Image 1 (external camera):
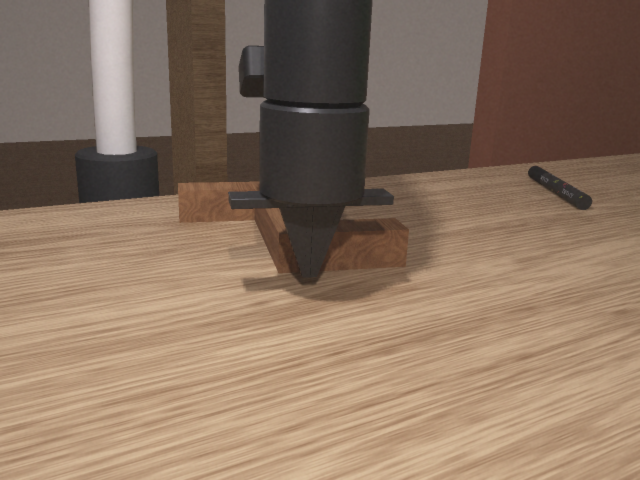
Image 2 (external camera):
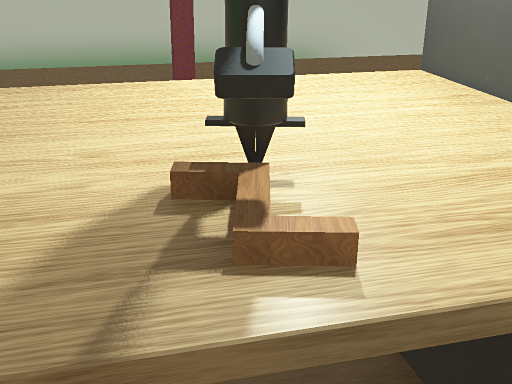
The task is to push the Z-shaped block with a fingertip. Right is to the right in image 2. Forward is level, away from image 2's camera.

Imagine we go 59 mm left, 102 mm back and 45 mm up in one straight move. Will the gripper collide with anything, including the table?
Yes
